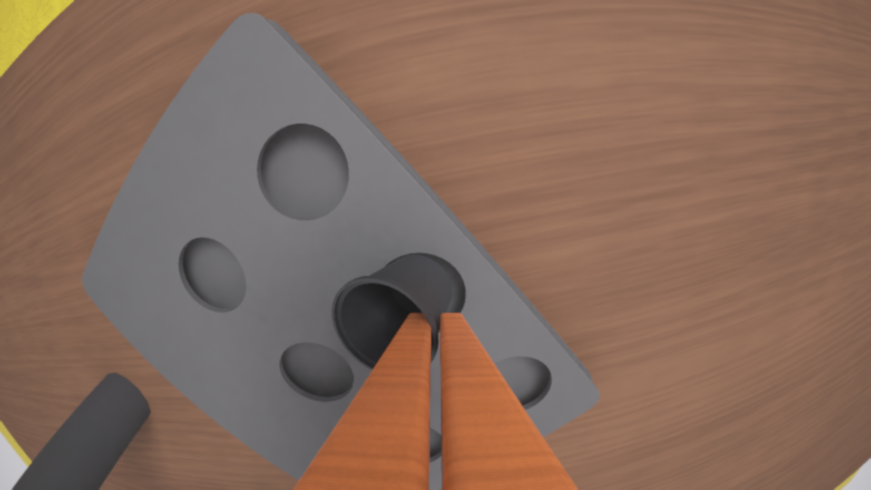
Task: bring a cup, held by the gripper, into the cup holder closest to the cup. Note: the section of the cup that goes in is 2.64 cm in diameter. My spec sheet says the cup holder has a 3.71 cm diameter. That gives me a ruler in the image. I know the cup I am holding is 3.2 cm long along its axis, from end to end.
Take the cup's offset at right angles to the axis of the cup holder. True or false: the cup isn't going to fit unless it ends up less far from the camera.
False
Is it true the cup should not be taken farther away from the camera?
No
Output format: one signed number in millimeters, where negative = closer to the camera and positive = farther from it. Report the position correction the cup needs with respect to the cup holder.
6.6
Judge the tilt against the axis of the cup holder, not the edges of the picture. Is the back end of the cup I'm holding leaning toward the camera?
No.
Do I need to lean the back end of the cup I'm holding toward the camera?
Yes.
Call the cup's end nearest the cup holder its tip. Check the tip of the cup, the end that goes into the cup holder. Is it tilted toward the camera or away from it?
Toward the camera
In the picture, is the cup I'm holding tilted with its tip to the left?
No
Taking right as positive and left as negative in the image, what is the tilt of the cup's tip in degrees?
19.7°
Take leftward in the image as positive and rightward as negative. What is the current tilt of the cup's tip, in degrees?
-19.7°
